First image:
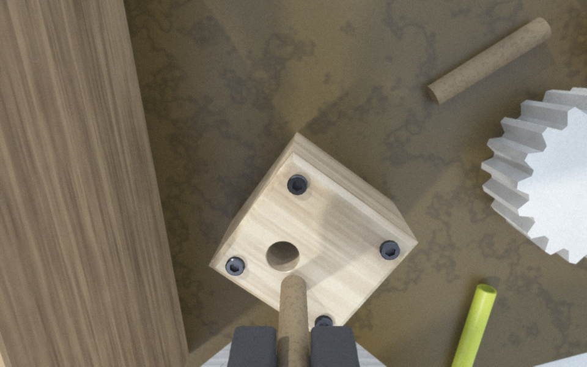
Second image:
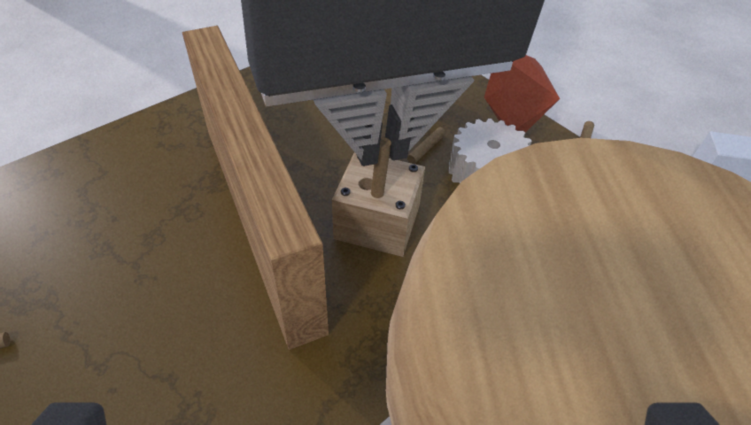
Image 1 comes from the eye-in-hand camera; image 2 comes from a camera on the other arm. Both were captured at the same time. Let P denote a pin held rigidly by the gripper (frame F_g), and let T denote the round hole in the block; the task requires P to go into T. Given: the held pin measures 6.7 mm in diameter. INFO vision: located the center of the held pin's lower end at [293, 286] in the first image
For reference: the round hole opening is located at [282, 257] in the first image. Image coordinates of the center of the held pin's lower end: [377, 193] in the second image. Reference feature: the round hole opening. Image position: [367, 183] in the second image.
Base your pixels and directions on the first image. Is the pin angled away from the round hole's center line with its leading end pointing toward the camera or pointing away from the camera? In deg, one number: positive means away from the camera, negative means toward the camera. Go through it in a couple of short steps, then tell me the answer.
If it were straight, the pin would be seen about 31° from end-on
It's seen about 32° from end-on
Its rear end leans 32 - 31 = 1° away from the camera, so its leading end points toward the camera
Answer: -1
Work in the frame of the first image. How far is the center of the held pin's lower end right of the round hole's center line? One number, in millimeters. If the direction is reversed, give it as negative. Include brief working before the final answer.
Leading end at [293, 286], round hole at [282, 257]
Gap along the axis ≈ 0.3 mm
Pushed straight in, it lands at [293, 285]
Its miss has a component of 13.6 px right
Scale that way ≈ 3.81 px/mm
Offset = 13.6 / 3.81 = 3.6 mm
Answer: +3.6
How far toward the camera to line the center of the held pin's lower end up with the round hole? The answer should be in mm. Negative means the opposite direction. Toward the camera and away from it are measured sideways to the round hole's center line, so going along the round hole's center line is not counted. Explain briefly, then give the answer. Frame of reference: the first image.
The first image: leading end at [293, 286], round hole at [282, 257]
The second image: leading end at [377, 193], round hole at [367, 183]
Let g be the gap along the axis, d the offset away from the first image's camera, and s the offset to the right in the first image
s ≈ 3.6 mm
In the first image it looks 7.1 mm out along the axis: 0.45 g + 0.89 d - 0.03 s = 7.1
In the second image it looks -4.7 mm out along the axis: 0.69 g - 0.7 d + 0.18 s = -4.7
Solving: g = 0.3 mm, d = 7.9 mm
Answer: +7.9
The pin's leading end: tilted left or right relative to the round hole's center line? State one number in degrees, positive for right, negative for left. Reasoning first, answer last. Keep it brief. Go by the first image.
Leading end at [293, 286]
20 mm back along its center line: [293, 337]
If it were straight, that would be at [289, 335]
The difference has a component of 4.0 px right
At about 4.63 px/mm, that's 4.0 / 4.63 = 0.9 mm
Its rear end leans asin(0.9 / 20) = 3° that way, so its leading end points left
Answer: -3
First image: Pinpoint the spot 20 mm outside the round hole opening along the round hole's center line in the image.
[276, 300]
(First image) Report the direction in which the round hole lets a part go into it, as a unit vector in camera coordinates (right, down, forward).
[0.04, -0.28, 0.96]
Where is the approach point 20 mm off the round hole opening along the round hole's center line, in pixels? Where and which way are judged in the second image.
[367, 155]
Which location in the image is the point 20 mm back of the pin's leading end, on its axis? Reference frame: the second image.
[380, 165]
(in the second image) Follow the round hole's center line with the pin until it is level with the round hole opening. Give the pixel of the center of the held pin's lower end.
[377, 193]
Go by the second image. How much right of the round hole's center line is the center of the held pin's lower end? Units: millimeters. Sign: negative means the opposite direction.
+5.6
